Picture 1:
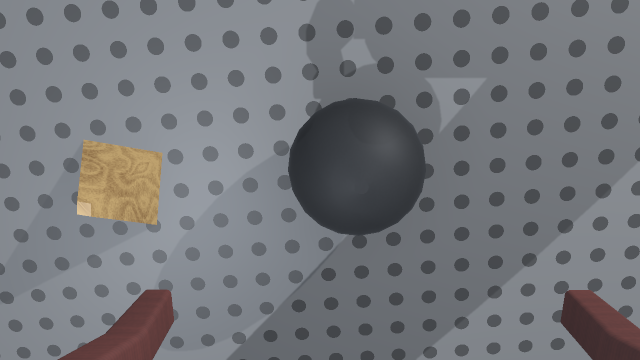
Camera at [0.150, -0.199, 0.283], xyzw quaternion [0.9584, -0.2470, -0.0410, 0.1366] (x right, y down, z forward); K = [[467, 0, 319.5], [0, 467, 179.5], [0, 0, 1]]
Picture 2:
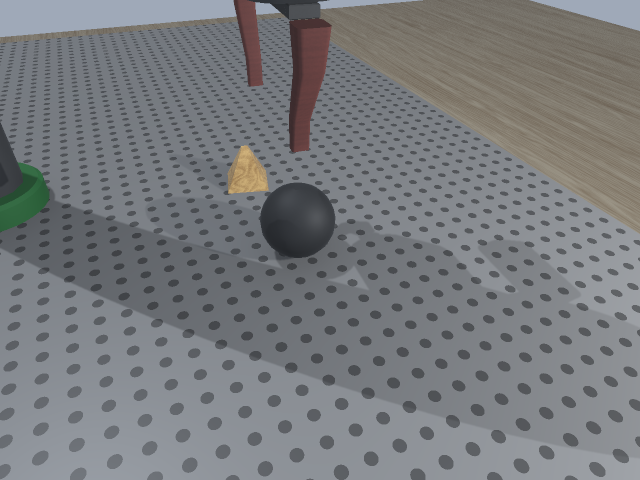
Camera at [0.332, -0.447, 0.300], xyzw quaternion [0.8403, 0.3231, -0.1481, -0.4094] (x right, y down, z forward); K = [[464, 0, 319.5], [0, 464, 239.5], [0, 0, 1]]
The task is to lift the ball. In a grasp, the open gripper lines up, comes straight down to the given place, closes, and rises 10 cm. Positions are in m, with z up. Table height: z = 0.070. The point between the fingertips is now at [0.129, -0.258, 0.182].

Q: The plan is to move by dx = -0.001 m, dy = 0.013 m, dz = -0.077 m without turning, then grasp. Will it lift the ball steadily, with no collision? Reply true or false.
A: true

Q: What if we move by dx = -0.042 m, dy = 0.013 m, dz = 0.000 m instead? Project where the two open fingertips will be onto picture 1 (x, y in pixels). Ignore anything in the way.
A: [4, 339] and [382, 340]

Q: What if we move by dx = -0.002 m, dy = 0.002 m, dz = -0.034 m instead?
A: [197, 247] and [500, 247]

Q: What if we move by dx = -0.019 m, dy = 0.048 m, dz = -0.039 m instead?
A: [73, 143] and [384, 142]

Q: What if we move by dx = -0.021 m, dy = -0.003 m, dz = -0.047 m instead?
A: [170, 266] and [443, 266]
